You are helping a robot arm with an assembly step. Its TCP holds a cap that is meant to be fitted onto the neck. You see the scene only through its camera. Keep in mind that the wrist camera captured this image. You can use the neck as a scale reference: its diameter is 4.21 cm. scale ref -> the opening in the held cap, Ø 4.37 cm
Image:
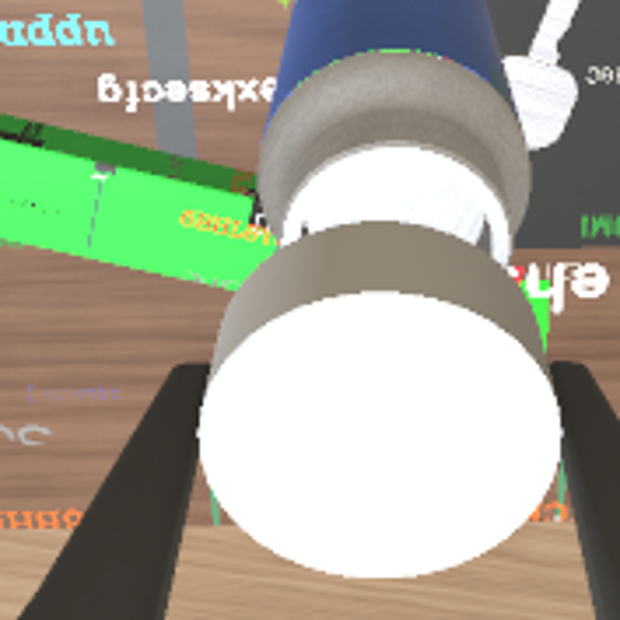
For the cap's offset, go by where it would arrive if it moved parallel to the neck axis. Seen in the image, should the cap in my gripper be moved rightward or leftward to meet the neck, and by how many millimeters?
Rightward, 2.9 mm

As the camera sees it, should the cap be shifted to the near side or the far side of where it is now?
the far side

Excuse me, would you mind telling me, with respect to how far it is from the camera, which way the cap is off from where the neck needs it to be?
Too near the camera

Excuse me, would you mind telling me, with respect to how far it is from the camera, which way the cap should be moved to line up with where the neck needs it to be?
Farther from the camera
